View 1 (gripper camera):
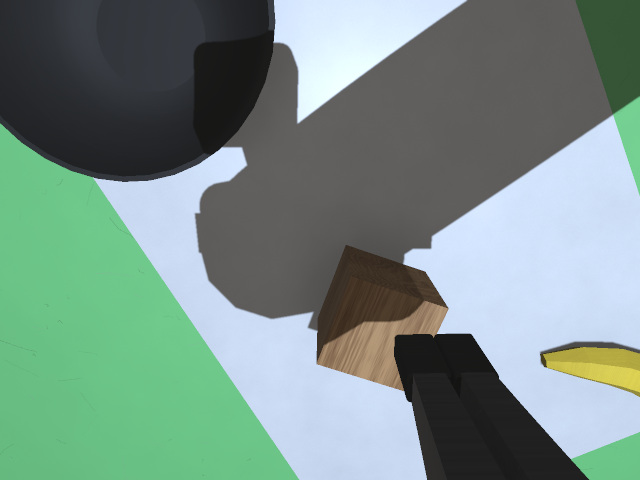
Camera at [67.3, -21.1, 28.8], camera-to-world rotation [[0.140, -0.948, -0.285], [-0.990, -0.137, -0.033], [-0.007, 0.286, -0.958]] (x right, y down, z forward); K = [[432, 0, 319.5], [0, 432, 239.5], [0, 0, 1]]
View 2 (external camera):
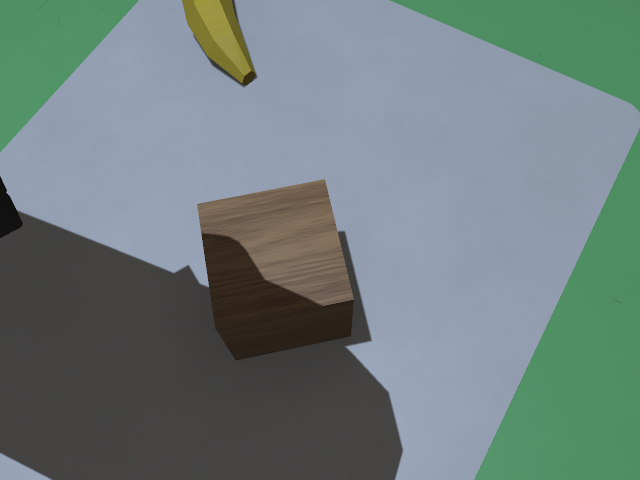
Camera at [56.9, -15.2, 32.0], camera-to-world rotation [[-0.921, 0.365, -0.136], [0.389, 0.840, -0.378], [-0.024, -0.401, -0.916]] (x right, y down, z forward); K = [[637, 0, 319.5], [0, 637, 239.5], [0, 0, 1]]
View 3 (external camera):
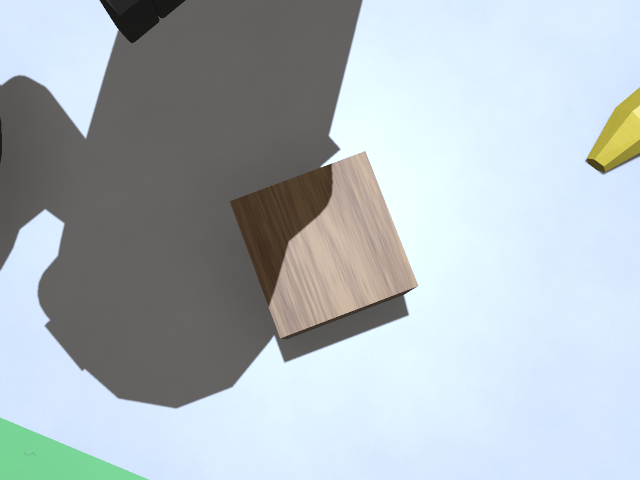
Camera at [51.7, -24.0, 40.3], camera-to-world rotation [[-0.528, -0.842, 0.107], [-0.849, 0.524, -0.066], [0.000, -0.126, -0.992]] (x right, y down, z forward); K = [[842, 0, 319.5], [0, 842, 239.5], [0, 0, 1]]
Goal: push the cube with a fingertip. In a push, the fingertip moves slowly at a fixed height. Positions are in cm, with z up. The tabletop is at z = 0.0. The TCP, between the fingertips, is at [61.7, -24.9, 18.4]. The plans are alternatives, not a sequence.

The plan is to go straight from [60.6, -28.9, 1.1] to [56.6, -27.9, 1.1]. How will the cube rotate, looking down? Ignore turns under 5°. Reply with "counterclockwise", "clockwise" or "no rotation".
clockwise

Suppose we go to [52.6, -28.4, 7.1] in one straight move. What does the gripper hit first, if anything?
Nothing

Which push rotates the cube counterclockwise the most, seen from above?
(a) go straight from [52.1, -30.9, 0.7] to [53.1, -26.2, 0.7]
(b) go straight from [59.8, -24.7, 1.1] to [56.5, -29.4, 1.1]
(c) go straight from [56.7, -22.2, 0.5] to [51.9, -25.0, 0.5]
(c)

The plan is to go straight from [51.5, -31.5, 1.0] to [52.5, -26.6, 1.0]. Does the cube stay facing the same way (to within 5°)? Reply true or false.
false
